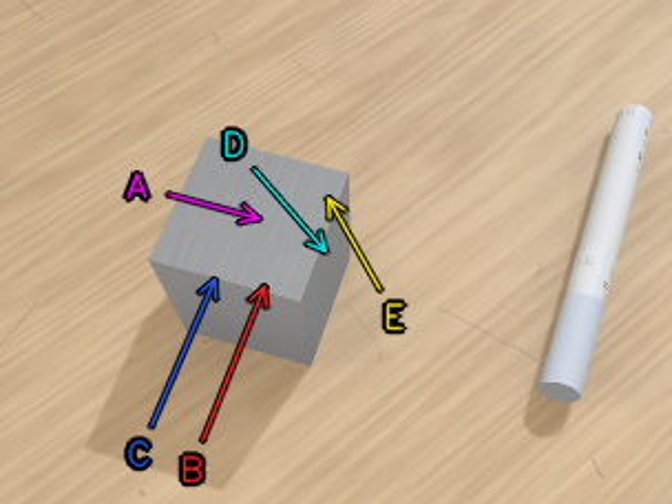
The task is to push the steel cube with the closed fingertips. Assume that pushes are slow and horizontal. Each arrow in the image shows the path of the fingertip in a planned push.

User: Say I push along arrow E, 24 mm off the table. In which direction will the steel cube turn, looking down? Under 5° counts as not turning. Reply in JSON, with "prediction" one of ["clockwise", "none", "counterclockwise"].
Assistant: {"prediction": "counterclockwise"}
